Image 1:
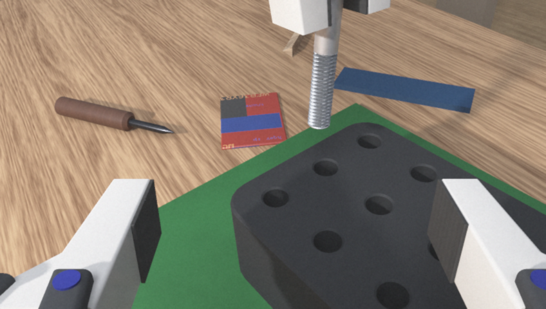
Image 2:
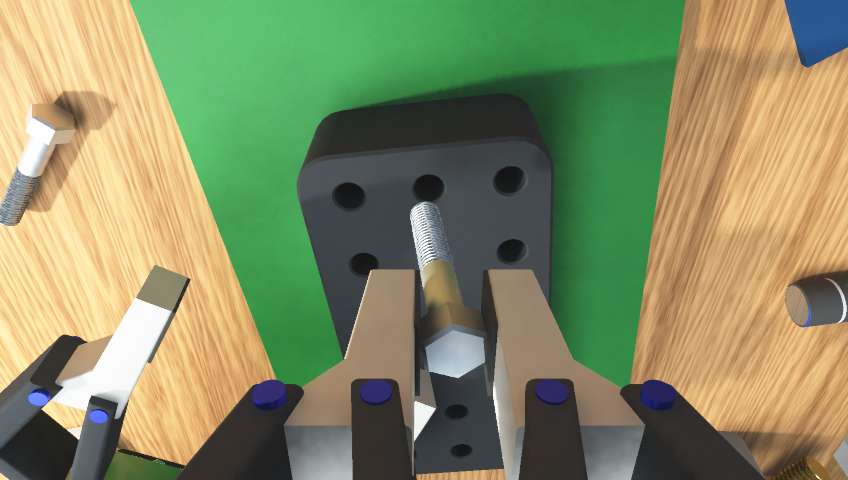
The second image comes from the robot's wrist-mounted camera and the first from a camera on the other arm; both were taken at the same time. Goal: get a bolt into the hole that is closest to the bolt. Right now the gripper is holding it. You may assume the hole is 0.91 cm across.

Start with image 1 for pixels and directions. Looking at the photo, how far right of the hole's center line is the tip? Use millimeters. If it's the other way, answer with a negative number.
-2.9

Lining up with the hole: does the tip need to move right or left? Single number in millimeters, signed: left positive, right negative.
-2.9
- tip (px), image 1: (318, 124)
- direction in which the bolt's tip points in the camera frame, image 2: [-0.11, -0.54, 0.83]
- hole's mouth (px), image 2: (429, 189)
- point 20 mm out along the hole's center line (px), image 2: (429, 226)
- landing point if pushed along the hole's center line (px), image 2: (424, 180)

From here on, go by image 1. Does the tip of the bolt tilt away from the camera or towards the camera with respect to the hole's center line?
towards

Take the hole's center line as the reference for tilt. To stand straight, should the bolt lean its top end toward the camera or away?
toward

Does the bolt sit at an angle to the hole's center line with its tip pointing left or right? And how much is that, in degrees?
left, 4 deg
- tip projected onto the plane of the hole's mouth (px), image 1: (318, 164)
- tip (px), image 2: (424, 213)
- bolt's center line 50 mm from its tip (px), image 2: (453, 344)
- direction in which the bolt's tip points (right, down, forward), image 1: [-0.03, 0.83, 0.56]
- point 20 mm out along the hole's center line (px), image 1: (327, 122)

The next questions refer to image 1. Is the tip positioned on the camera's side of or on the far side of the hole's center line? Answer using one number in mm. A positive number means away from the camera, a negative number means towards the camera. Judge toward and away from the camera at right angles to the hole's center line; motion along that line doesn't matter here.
+1.5
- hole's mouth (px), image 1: (325, 166)
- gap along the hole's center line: 18.4 mm
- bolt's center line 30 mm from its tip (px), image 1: (326, 41)

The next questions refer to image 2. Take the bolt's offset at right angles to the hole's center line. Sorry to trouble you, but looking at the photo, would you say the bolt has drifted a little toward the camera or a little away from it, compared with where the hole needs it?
toward
